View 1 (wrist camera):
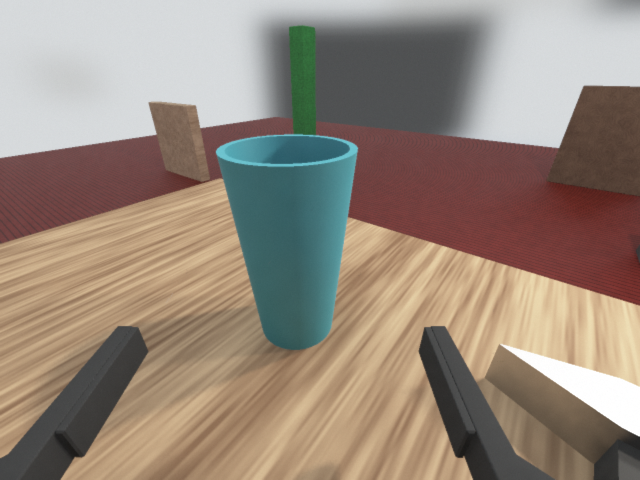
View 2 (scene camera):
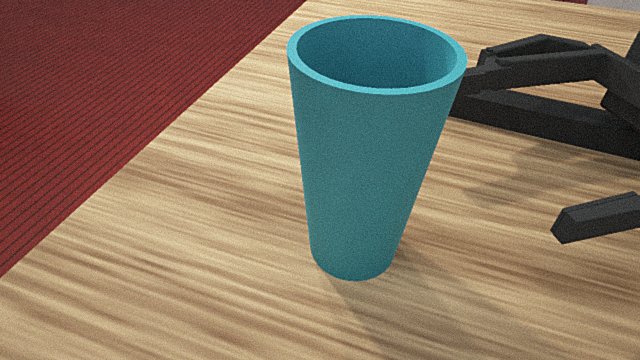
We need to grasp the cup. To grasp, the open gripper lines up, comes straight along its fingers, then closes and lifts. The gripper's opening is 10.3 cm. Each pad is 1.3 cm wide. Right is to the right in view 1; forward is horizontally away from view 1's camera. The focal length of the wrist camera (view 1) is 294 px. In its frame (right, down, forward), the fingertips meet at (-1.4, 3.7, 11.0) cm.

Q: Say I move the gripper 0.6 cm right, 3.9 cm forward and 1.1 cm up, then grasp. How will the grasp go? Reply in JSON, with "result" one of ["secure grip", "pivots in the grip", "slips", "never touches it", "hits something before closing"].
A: {"result": "slips"}

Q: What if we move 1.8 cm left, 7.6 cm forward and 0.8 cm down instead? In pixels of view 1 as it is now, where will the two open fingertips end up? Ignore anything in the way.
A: (183, 250) and (351, 250)

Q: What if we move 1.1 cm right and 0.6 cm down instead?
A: (177, 350) and (446, 350)

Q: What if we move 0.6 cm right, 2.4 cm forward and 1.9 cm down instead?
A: (194, 328) and (410, 328)

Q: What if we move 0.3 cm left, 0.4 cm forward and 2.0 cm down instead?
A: (156, 364) and (403, 364)
